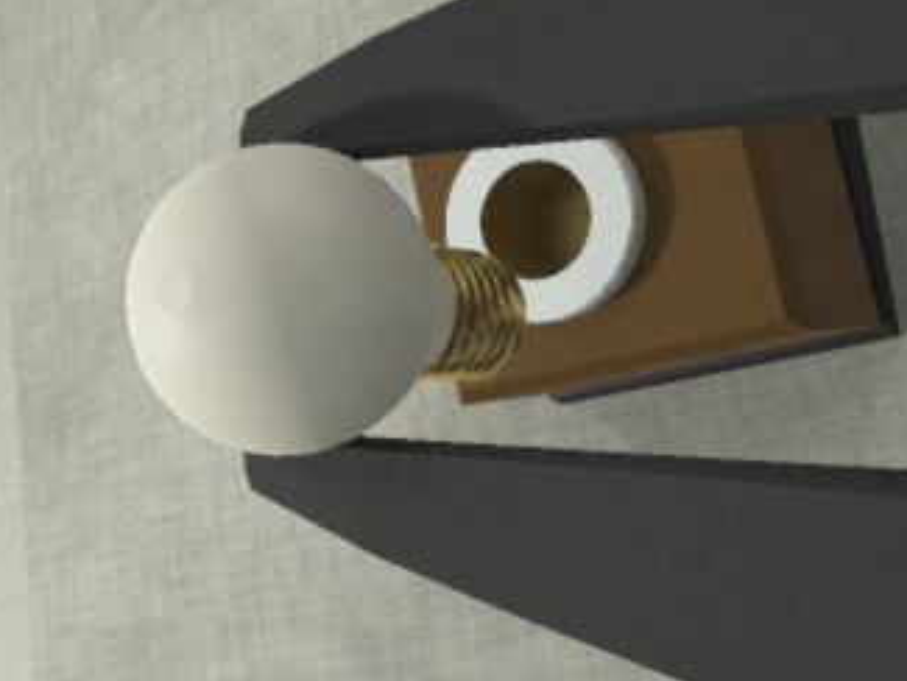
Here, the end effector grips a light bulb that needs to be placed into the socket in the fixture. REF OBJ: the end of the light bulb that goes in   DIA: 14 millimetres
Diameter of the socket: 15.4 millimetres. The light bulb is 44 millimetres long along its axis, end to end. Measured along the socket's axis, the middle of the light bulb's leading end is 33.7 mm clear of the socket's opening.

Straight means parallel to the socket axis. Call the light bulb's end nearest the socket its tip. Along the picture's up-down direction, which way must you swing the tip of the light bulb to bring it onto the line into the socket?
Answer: Upward
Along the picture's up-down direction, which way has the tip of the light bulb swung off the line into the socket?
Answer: Downward
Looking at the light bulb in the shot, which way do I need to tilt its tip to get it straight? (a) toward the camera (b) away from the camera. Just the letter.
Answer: b
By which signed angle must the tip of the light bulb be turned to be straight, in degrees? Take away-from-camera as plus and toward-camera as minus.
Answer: +2°
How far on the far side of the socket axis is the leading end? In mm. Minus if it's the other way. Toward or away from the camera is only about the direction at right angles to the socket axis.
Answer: -10.8
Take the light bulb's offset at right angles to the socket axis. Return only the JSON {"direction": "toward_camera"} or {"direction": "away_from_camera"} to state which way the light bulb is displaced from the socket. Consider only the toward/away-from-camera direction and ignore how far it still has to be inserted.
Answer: {"direction": "toward_camera"}
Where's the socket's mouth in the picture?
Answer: (533, 220)
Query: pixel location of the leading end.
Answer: (469, 316)
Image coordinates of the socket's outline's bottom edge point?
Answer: (531, 280)
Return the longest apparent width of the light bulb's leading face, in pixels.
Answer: 130
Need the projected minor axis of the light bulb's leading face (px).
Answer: 113
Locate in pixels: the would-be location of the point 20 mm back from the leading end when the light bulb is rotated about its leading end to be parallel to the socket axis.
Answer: (357, 320)
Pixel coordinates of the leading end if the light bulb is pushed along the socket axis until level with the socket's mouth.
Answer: (611, 311)
